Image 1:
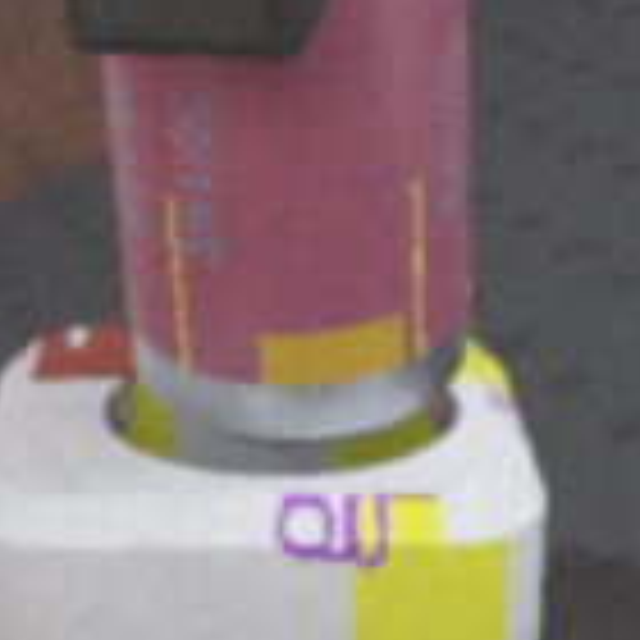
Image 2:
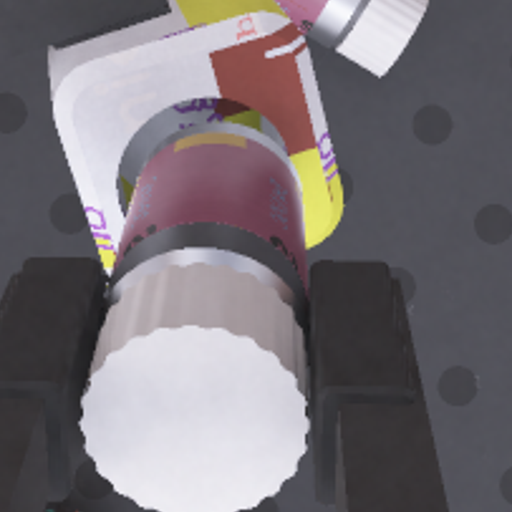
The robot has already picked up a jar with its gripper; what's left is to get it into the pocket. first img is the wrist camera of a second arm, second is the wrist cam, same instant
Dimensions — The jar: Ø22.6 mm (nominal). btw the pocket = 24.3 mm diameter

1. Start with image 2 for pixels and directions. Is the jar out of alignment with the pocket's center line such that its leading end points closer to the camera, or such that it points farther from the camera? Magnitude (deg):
farther, 4 degrees
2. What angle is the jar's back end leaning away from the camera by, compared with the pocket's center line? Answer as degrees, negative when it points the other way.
-4
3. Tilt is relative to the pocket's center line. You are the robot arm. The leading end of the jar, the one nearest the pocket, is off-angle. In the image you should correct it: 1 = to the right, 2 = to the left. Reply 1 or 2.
2
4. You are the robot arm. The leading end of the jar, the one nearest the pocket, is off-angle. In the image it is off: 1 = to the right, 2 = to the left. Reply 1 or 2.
1
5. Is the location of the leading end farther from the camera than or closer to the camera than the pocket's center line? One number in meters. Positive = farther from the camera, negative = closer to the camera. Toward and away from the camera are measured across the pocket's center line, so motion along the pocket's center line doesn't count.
0.0017
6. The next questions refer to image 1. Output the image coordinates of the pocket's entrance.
(281, 405)
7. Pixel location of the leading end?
(303, 368)
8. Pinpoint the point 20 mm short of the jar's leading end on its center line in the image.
(287, 102)
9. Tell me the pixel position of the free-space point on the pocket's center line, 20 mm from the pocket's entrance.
(280, 118)
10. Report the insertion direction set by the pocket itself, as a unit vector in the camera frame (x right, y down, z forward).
[0.01, 0.95, 0.32]
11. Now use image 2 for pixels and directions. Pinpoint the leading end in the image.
(219, 193)
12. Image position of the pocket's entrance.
(204, 180)
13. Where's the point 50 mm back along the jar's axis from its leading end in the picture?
(195, 412)
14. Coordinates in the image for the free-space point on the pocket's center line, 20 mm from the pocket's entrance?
(230, 246)
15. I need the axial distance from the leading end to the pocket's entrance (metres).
0.0021 m
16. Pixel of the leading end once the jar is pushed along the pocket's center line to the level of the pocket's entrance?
(216, 187)
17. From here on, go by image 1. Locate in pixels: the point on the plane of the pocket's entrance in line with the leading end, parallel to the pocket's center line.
(303, 398)
